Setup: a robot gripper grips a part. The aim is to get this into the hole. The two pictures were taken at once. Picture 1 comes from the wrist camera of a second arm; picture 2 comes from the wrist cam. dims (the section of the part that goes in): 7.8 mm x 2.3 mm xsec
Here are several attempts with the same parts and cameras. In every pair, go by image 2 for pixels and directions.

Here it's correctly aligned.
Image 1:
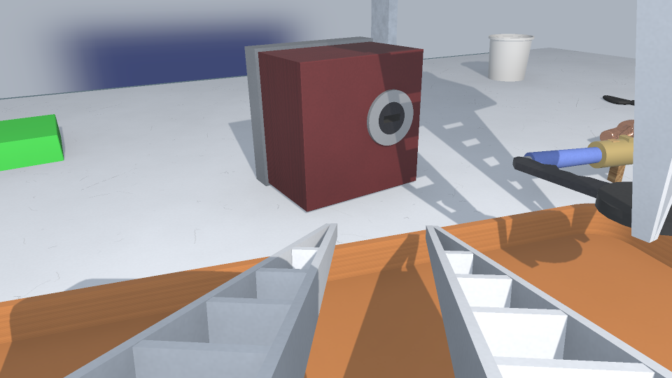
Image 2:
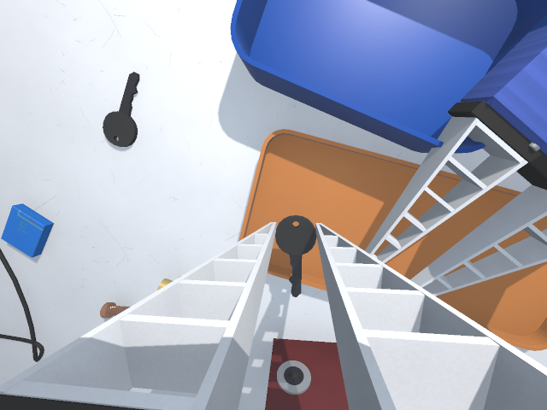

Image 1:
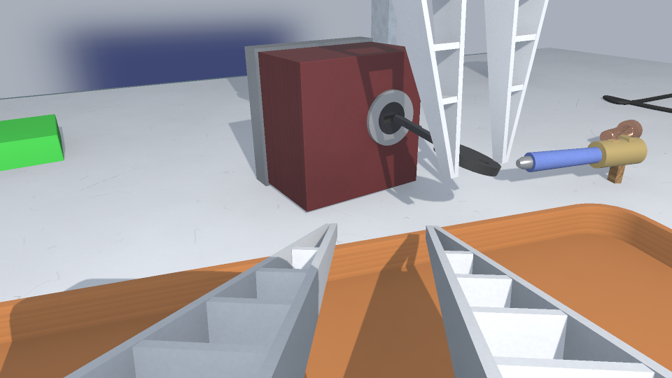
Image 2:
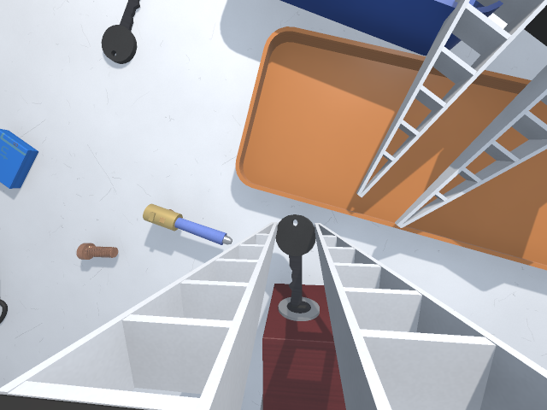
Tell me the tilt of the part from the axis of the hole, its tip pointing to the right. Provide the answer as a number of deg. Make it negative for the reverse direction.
0
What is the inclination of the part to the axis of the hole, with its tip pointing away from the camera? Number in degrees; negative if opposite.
-9
